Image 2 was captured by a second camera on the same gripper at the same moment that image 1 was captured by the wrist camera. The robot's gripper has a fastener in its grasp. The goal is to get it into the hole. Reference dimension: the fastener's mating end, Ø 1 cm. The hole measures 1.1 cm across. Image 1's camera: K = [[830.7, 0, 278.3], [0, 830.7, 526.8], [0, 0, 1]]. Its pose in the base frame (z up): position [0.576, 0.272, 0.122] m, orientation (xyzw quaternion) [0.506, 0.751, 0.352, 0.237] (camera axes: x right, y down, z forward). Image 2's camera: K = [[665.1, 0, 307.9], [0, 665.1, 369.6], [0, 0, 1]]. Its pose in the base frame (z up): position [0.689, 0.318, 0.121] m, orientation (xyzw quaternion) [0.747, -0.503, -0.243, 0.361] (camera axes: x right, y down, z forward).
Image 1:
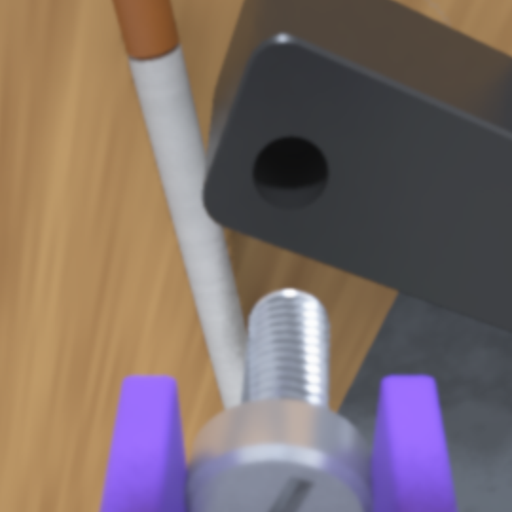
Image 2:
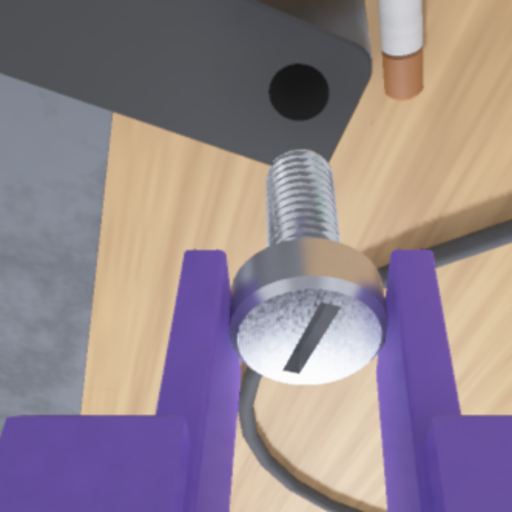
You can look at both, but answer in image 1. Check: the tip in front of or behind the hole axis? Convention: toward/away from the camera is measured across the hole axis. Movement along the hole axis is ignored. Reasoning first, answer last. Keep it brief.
Image 1: tip at [289, 322], hole at [290, 174]
Image 2: tip at [299, 176], hole at [299, 93]
Let g be the gap along the axis, d the offset away from image 1's camera, and s the offset to the right in image 1
s ≈ -0.5 mm
In image 1 it looks 16.7 mm out along the axis: 0.46 g + 0.89 d = 16.7
In image 2 it looks 11.4 mm out along the axis: 0.49 g - 0.87 d + 0.05 s = 11.4
Solving: g = 29.5 mm, d = 3.5 mm
Final answer: Behind
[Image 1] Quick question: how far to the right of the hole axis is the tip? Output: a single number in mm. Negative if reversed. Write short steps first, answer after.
Tip at [289, 322], hole at [290, 174]
Gap along the axis ≈ 29.8 mm
Pushed straight in, it lands at [287, 197]
Its miss has a component of 3.2 px to the left
Scale that way ≈ 6.92 px/mm
Offset = 3.2 / 6.92 = 0.5 mm
Final answer: -0.5
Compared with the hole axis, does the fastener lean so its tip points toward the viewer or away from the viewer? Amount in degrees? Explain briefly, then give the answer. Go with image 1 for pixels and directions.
If it were straight, the fastener would be seen about 36° from end-on
It's seen about 36° from end-on
Its rear end leans 36 - 36 = 0°
Final answer: 0°
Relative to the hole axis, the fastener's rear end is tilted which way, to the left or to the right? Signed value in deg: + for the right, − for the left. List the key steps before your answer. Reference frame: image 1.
Tip at [289, 322]
30 mm back along its center line: [278, 504]
If it were straight, that would be at [292, 504]
The difference has a component of 13.7 px to the left
At about 9.99 px/mm, that's 13.7 / 9.99 = 1.4 mm
Its rear end leans asin(1.4 / 30) = 3° that way, so its tip points to the right
Final answer: -3
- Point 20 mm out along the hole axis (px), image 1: [292, 252]
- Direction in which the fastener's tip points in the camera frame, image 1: [0.05, -0.77, 0.64]
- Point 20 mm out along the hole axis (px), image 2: [297, 158]
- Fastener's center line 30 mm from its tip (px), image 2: [308, 327]
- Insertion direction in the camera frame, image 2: [0.00, -0.78, 0.62]
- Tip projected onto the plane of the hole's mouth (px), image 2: [300, 74]
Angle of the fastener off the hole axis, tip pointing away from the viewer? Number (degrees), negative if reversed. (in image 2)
0
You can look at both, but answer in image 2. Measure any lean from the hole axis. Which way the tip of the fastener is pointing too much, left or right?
It points too much to the left.
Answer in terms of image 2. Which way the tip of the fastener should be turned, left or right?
It should be turned to the right.
